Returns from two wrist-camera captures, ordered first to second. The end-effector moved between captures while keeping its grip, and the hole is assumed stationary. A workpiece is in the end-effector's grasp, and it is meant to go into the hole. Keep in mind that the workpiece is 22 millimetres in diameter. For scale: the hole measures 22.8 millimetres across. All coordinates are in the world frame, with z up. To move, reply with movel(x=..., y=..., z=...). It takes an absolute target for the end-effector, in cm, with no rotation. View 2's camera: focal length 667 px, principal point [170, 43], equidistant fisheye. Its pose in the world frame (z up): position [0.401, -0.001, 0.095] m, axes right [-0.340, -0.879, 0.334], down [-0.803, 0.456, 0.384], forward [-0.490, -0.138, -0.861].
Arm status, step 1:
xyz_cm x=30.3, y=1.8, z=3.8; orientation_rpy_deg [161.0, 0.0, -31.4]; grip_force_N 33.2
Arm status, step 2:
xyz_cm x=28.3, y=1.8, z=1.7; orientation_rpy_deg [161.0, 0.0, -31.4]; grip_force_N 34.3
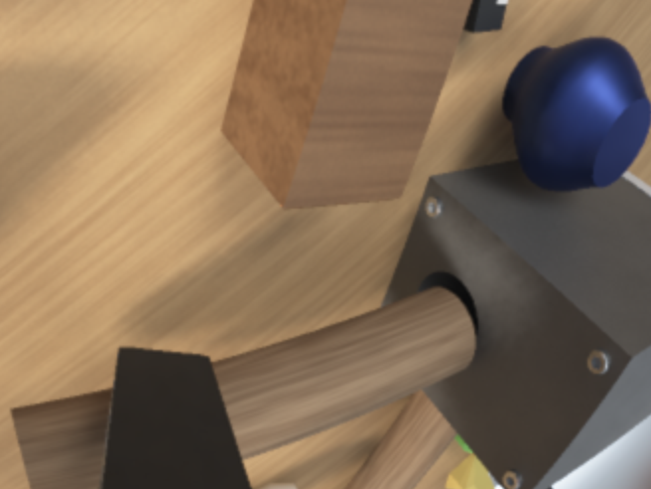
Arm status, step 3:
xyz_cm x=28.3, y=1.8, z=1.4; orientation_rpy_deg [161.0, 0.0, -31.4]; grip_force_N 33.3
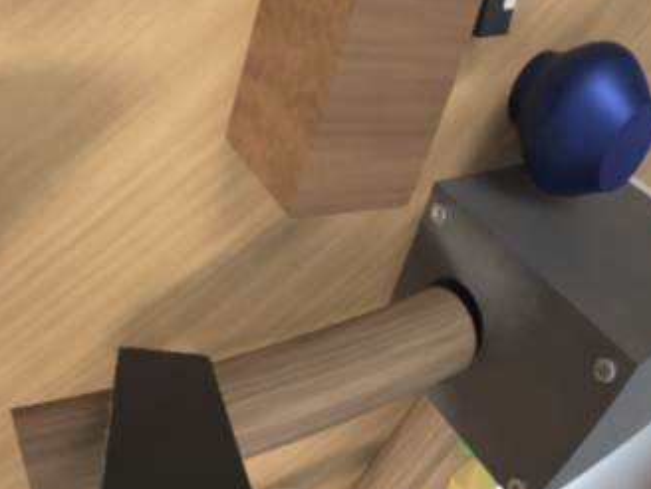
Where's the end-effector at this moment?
x=28.3, y=1.8, z=1.4
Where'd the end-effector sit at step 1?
x=30.3, y=1.8, z=3.8
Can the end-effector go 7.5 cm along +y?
movel(x=28.3, y=9.3, z=1.4)
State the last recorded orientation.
[161.0, 0.0, -31.4]
